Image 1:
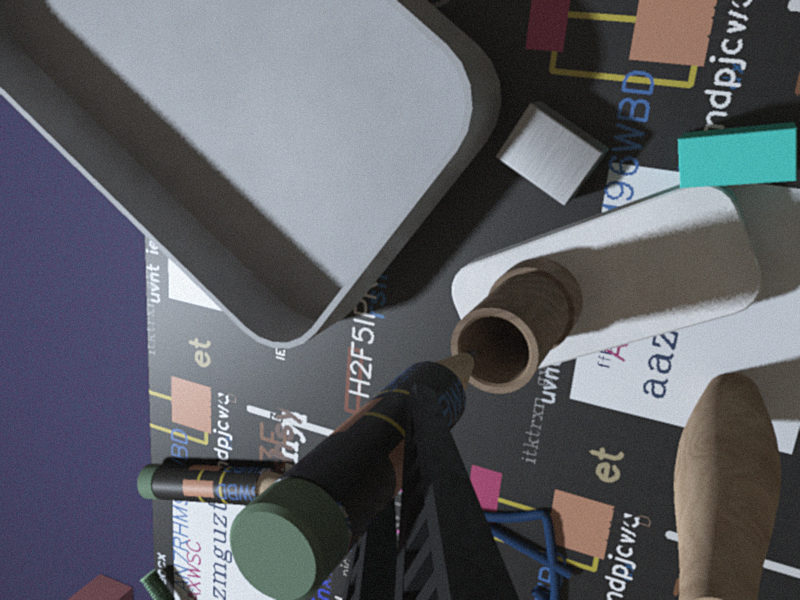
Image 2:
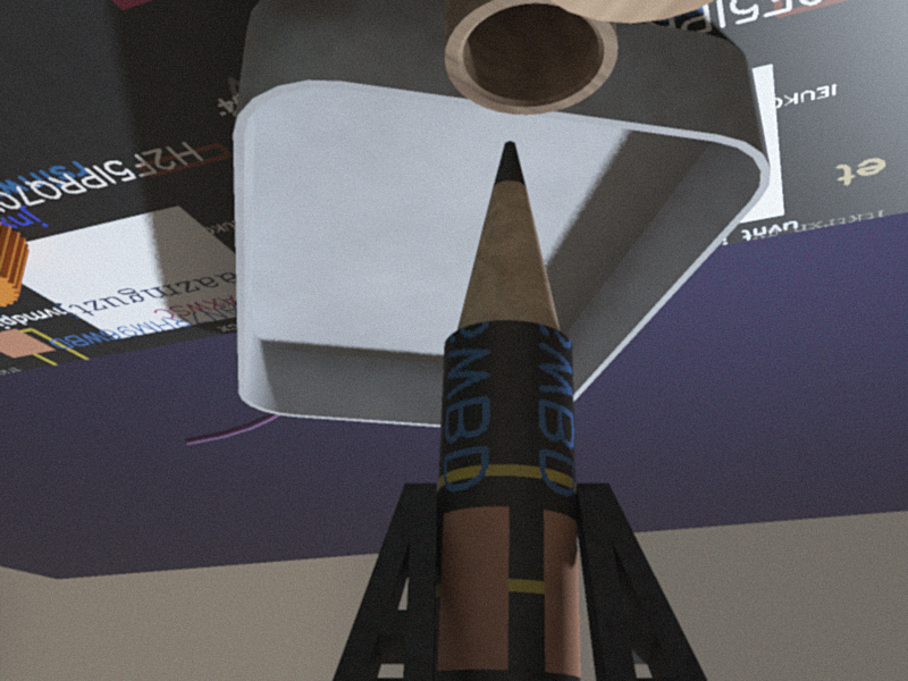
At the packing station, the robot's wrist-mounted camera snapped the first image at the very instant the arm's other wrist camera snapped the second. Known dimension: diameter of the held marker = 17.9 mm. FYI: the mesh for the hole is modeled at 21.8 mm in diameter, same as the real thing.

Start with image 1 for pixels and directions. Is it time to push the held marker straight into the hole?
Not yet. Shift the held marker 1.4 mm right and 4.6 mm down in the image. Then slide it straight in.
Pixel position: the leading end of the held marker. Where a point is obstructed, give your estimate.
(474, 352)
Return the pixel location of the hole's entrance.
(493, 351)
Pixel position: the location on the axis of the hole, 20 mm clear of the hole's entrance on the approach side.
(472, 374)
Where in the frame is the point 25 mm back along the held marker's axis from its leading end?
(445, 381)
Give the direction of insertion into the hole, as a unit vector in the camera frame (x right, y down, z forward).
[0.40, -0.27, 0.87]
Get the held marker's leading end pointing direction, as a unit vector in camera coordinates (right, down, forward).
[0.39, -0.25, 0.89]
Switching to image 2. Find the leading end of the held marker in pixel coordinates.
(510, 144)
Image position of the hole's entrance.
(530, 58)
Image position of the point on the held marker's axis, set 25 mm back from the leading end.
(508, 284)
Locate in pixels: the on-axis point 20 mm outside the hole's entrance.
(535, 161)
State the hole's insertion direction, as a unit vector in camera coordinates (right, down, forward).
[0.00, -0.91, 0.42]
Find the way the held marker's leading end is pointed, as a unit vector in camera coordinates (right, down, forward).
[0.03, -0.91, 0.42]
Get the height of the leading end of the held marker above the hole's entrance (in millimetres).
14.3
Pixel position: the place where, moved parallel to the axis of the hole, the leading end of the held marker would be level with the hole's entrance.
(507, 73)
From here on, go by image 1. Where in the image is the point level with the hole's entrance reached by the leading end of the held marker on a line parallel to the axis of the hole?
(489, 336)
